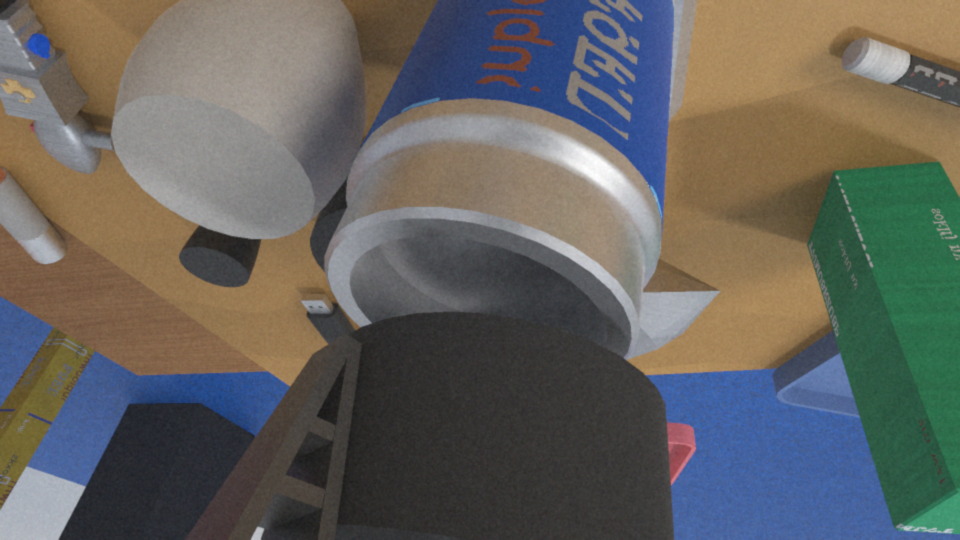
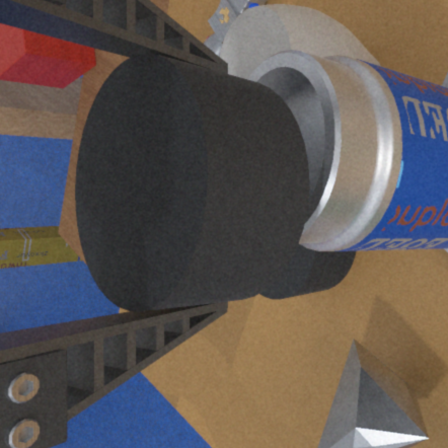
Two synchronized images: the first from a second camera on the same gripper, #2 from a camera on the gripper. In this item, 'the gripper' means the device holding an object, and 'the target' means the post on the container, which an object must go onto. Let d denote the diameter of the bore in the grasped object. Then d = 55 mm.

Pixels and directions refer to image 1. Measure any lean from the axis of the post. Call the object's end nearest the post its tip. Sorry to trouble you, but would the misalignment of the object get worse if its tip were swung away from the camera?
Yes

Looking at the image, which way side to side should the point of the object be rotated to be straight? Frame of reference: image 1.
Right

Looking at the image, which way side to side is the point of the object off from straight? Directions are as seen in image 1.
Left

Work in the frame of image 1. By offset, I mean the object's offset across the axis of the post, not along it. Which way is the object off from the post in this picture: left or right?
right

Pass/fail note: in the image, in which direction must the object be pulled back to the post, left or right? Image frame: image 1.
Left

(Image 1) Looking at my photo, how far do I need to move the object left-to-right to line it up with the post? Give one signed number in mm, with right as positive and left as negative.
-6.5 mm

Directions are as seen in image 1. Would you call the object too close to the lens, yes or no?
No
